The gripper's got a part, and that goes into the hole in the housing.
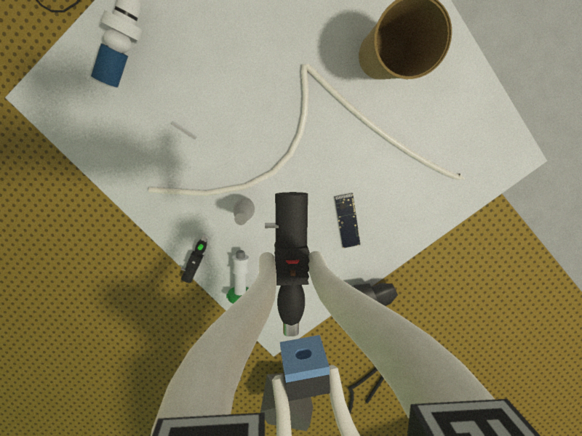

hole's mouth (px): (303, 353)
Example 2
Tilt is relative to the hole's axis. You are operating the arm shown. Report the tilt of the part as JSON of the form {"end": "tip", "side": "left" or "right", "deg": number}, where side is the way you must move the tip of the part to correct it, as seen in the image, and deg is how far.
{"end": "tip", "side": "right", "deg": 5}
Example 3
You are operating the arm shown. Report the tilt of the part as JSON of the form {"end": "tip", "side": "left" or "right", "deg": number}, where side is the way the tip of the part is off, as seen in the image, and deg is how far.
{"end": "tip", "side": "left", "deg": 5}
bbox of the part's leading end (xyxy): [283, 329, 299, 336]
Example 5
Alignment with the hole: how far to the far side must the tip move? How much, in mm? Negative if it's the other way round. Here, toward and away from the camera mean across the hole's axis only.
8.1
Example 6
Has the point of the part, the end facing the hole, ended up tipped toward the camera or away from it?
Toward the camera
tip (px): (291, 333)
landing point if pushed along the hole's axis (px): (294, 368)
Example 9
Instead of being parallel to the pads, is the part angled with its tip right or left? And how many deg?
0 degrees
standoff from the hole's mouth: 25.7 mm
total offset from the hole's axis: 9.7 mm
